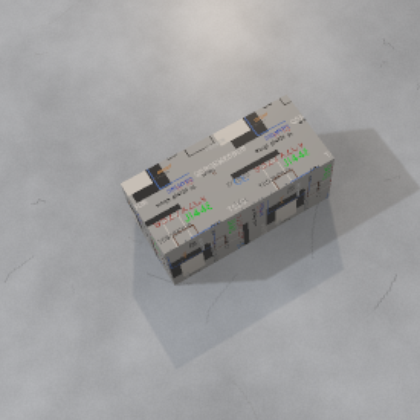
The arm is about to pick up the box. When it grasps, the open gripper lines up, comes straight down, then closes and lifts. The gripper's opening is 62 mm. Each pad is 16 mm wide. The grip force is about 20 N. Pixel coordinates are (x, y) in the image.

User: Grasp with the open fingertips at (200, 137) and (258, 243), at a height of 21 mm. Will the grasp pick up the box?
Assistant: Yes
